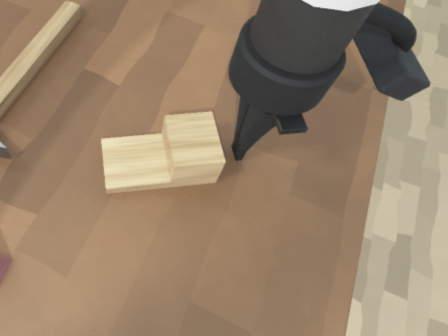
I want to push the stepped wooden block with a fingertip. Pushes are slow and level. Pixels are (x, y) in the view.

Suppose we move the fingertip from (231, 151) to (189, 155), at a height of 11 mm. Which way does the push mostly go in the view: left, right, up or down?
left

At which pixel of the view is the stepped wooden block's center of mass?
(176, 152)

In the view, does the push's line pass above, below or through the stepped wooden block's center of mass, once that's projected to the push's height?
Through it

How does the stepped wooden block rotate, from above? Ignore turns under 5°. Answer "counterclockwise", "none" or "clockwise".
none
